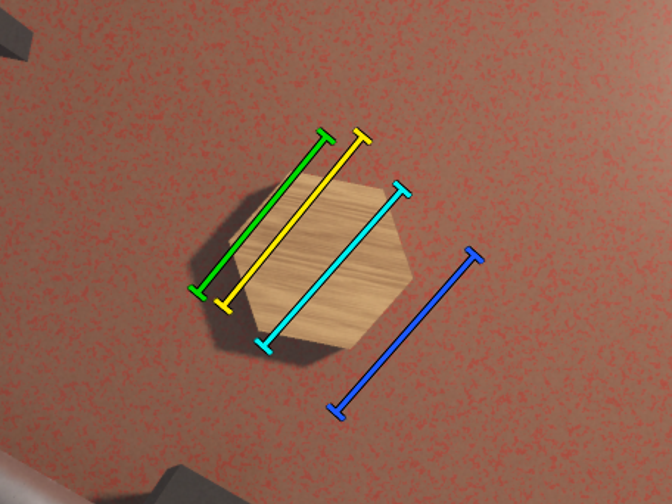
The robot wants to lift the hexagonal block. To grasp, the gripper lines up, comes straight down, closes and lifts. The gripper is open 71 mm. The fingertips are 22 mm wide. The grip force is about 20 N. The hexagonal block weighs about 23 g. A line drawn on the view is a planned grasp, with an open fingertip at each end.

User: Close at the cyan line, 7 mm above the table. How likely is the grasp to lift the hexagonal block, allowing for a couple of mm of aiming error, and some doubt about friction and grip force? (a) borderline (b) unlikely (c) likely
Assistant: c
